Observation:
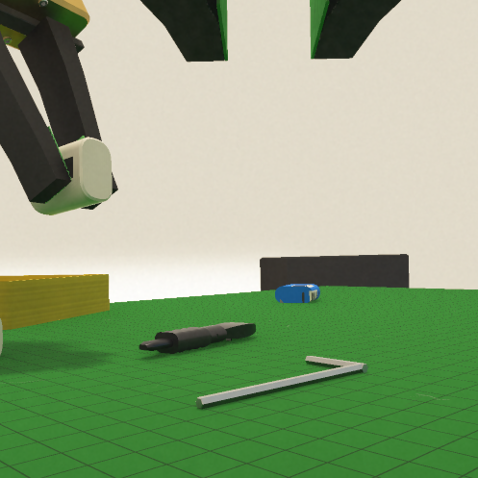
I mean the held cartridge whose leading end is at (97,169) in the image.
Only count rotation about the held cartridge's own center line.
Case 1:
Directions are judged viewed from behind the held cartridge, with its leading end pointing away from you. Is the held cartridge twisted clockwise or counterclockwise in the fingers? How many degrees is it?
counterclockwise, 5°
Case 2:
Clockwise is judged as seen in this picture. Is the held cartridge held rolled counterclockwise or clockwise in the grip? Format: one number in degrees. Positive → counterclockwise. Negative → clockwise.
-5
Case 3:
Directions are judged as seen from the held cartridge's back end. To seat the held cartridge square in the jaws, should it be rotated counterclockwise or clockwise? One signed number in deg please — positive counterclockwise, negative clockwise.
-5
